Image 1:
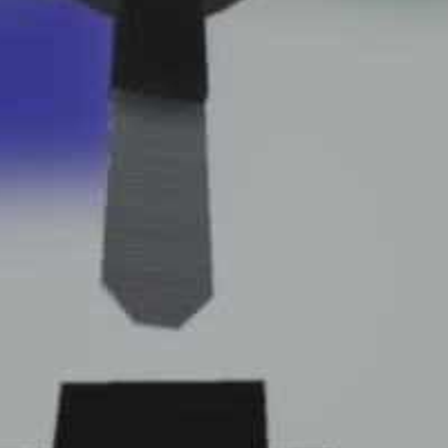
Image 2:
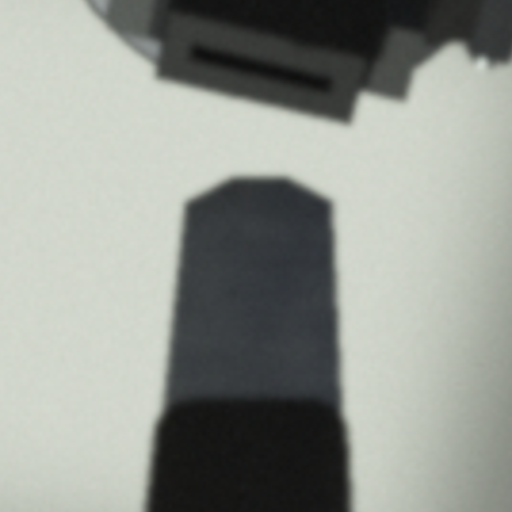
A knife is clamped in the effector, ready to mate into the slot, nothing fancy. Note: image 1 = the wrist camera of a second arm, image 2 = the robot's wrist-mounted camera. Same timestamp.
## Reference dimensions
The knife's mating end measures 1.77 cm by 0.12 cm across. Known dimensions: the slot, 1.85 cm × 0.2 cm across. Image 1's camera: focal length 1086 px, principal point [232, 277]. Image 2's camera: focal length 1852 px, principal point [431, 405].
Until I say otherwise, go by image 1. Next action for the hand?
Turn the knife 14 degrees clockwise, as seen from its back end. Move the knife 2 mm right and 6 mm closer to the camera. Then slide it straight in.
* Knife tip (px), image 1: [156, 327]
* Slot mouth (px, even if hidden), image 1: [164, 403]
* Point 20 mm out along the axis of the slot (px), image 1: [168, 296]
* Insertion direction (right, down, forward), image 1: [0.02, 0.70, -0.72]
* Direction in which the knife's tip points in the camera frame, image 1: [0.04, 0.70, -0.72]
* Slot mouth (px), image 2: [261, 69]
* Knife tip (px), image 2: [260, 177]
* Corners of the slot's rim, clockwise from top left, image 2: [192, 44], [332, 78], [329, 93], [189, 59]
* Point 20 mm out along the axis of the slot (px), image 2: [254, 128]
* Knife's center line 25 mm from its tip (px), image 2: [257, 272]
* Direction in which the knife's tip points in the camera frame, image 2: [-0.07, -0.52, 0.85]
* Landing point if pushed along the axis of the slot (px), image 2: [266, 116]
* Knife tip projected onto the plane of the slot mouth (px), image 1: [151, 432]
